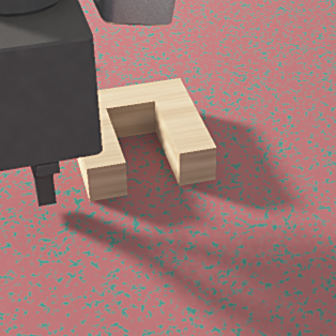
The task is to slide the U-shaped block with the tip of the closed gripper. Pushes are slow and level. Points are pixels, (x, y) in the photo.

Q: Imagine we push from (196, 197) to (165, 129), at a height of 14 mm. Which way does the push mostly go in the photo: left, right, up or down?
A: up

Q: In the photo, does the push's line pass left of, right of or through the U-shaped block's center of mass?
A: Right of it

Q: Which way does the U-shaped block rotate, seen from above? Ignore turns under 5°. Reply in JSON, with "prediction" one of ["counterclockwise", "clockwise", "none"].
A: {"prediction": "counterclockwise"}
